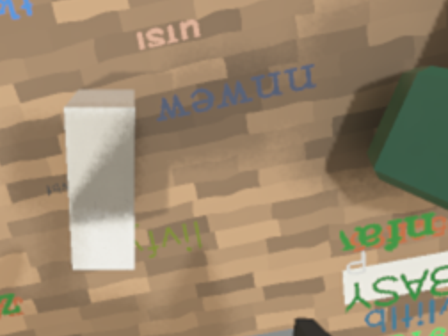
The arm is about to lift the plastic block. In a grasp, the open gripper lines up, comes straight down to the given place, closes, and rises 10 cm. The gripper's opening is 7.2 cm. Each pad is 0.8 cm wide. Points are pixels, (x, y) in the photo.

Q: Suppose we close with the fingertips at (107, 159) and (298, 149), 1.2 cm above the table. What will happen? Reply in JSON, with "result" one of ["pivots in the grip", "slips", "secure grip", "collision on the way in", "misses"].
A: {"result": "collision on the way in"}
